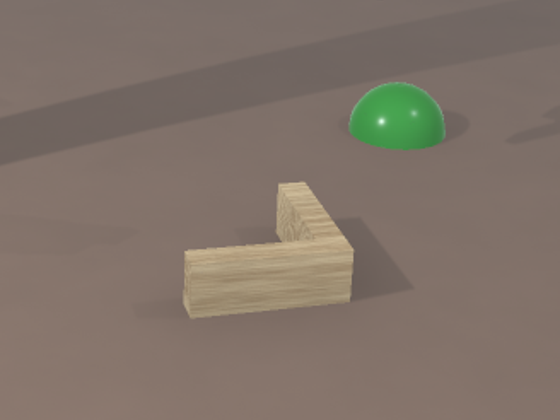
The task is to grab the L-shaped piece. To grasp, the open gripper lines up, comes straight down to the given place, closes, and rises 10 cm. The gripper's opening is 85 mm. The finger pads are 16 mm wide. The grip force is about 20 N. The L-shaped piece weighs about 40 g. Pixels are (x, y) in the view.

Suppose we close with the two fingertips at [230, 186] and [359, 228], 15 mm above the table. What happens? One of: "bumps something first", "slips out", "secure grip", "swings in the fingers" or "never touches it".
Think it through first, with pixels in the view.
Way in: clear.
The fingers overlap it by 15 mm from their tips.
They meet a corner or a slope.
That's too steep for friction to hold.
Answer: slips out
